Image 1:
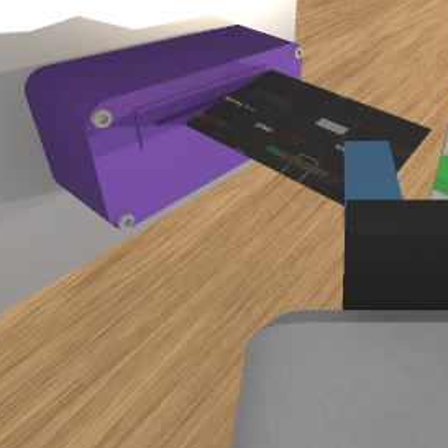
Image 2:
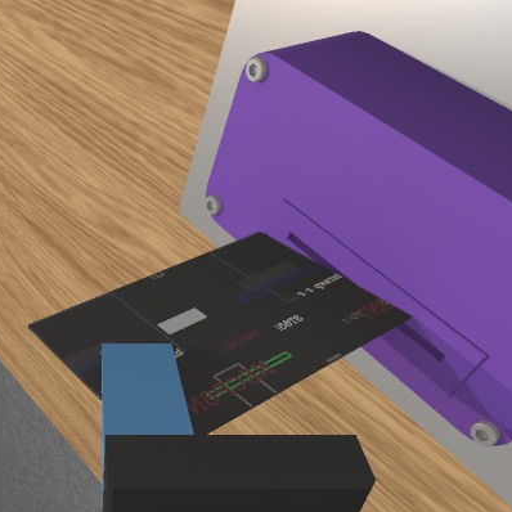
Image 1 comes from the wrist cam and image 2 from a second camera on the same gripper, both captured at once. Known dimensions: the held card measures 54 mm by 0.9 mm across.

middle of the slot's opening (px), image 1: (212,102)
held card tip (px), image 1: (231,94)
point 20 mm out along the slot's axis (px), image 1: (246,117)
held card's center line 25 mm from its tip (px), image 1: (273,112)
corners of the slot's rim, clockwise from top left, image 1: (156,121), (256,82), (256,87), (157,127)
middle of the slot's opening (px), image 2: (359,293)
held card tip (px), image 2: (328,270)
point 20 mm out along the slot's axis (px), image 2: (312,317)
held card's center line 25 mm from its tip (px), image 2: (268,298)
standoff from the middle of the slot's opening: 0.1 mm
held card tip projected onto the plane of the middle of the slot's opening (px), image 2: (329,270)
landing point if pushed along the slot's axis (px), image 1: (231,94)
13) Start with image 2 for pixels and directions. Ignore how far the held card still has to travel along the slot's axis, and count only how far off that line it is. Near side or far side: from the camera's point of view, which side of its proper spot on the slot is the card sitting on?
Far side
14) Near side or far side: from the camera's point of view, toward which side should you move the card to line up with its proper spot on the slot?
Near side
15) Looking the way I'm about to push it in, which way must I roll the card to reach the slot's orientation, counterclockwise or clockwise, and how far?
Clockwise, 11°.
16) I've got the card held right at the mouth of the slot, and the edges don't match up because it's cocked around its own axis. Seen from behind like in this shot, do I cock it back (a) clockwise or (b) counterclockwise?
a
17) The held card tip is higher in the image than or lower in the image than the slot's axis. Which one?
higher
